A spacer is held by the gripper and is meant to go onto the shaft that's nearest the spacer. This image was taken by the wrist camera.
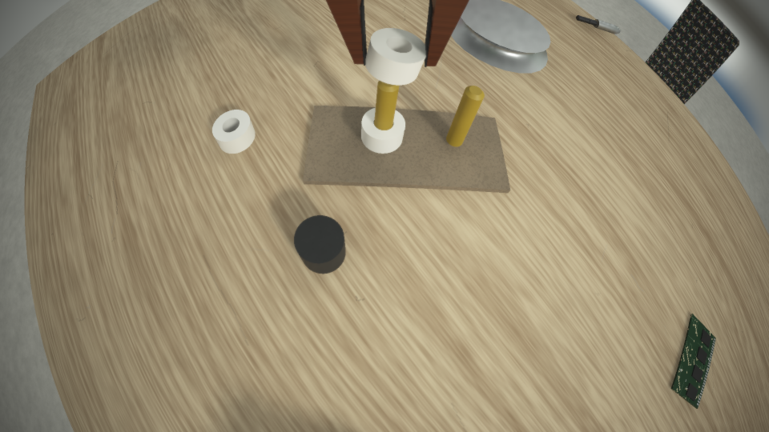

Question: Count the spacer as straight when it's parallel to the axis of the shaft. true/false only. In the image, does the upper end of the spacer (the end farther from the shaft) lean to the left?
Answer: false

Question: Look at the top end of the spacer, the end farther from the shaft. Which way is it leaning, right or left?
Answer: Right

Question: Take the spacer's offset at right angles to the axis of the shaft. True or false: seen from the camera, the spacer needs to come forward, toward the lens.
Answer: False

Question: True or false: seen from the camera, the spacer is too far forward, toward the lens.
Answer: True
